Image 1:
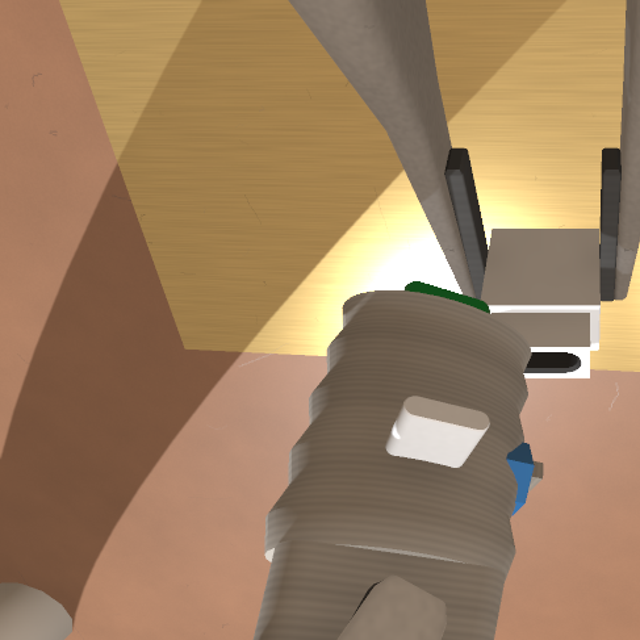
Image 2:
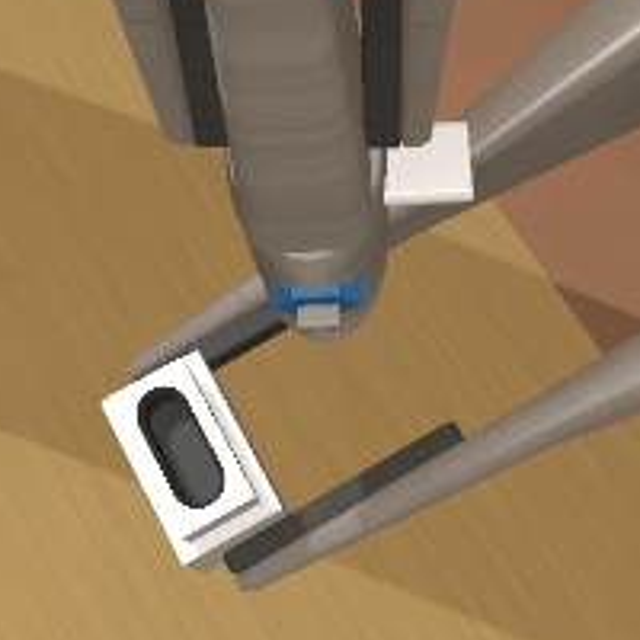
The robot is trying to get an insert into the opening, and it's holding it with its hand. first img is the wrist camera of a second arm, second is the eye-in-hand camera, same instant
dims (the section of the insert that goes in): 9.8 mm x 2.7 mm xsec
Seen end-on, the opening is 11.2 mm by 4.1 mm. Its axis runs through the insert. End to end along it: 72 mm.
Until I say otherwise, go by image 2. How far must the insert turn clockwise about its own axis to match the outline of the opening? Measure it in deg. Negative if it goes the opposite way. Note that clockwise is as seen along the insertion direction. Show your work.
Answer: Across its tip, its midline runs from (310, 246) to (338, 245)
Matched to the opening, that would run from (312, 252) to (336, 239)
So it's rolled about 26° clockwise
Final answer: -26
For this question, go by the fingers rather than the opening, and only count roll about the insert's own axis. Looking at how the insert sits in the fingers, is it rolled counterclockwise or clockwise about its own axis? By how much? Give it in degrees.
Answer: counterclockwise, 4°
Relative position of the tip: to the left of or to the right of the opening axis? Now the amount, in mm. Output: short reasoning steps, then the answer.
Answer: Tip at (324, 246), opening at (180, 446)
Gap along the axis ≈ 5.9 mm
Pushed straight in, it lands at (327, 262)
Its miss has a component of 141.1 px right
Scale that way ≈ 10.57 px/mm
Offset = 141.1 / 10.57 = 13.3 mm
Final answer: right, 13.3 mm
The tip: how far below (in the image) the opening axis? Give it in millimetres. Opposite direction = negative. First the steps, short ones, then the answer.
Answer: Tip at (324, 246), opening at (180, 446)
Gap along the axis ≈ 5.9 mm
Pushed straight in, it lands at (327, 262)
Its miss has a component of 184.5 px toward the top of the picture
Scale that way ≈ 10.42 px/mm
Offset = 184.5 / 10.42 = 17.7 mm
Final answer: -17.7
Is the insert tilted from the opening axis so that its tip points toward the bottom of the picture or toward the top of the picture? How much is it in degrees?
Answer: 0°
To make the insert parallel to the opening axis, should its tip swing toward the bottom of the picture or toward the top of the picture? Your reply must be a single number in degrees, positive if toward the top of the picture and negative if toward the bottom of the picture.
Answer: 0
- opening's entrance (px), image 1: (540, 362)
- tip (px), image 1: (448, 298)
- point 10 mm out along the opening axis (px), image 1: (536, 421)
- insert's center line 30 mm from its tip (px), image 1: (391, 571)
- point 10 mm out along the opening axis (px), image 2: (163, 431)
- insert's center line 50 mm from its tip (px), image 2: (281, 16)
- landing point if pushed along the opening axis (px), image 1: (456, 262)
